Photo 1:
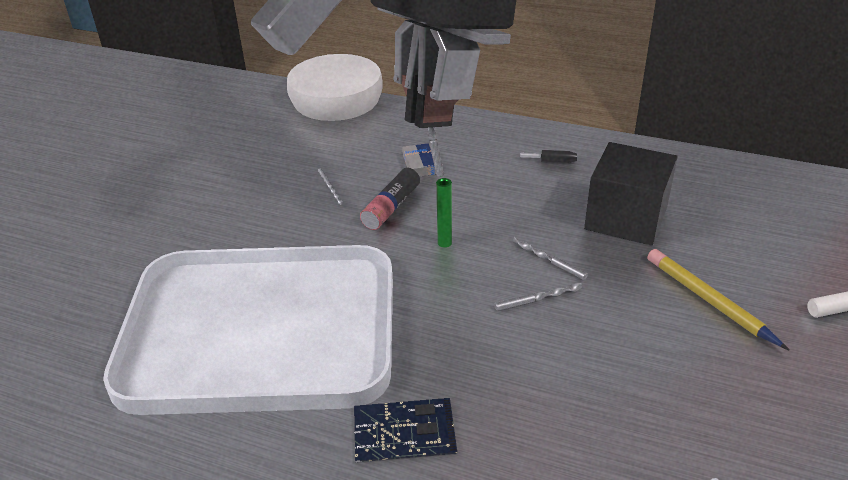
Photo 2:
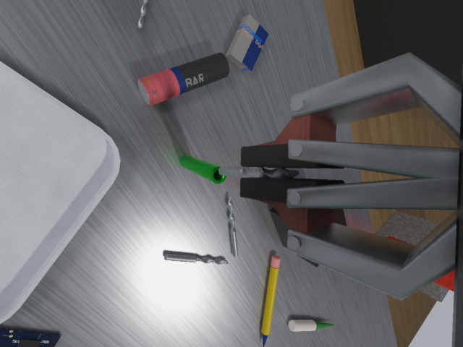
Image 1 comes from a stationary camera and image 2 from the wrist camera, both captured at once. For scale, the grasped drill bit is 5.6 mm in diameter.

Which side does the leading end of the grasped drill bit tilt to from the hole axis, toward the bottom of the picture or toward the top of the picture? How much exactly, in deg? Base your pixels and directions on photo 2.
down, 7°
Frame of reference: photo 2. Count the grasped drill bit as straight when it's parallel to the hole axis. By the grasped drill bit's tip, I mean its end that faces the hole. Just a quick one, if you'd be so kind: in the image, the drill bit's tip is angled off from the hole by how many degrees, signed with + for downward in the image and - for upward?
+7°
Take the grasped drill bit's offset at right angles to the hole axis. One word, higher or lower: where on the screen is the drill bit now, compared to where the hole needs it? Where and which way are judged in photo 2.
higher
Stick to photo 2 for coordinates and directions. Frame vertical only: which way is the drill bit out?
Toward the top
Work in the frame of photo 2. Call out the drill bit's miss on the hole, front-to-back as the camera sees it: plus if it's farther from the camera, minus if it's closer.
-2 mm
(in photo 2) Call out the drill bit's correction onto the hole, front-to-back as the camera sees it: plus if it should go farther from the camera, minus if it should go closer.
+2 mm
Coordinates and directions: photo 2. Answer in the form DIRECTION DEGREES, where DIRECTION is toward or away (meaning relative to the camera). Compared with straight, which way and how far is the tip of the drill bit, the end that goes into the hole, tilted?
away 8
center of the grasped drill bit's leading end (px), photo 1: x=440, y=175
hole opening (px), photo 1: x=443, y=182
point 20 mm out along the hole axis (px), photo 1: x=443, y=158
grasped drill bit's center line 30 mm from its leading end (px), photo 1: x=432, y=138
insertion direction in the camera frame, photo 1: [0.03, 0.77, 0.63]
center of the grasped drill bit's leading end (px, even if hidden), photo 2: x=222, y=170
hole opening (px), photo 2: x=218, y=175
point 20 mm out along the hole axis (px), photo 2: x=236, y=182
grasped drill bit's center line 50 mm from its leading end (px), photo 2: x=271, y=172
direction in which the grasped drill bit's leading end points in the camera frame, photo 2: [-0.44, -0.03, 0.90]
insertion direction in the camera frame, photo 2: [-0.52, -0.20, 0.83]
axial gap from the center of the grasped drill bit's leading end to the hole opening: 4 mm
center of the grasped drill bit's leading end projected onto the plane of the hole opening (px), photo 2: x=218, y=169
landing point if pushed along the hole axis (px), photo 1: x=440, y=180
